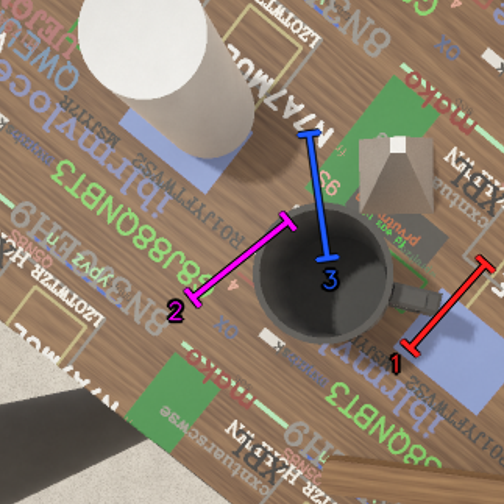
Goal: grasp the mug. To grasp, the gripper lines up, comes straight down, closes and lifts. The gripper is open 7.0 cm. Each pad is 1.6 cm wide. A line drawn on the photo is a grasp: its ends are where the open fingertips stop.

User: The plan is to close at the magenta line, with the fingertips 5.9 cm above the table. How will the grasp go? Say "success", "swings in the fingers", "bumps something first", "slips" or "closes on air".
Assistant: bumps something first
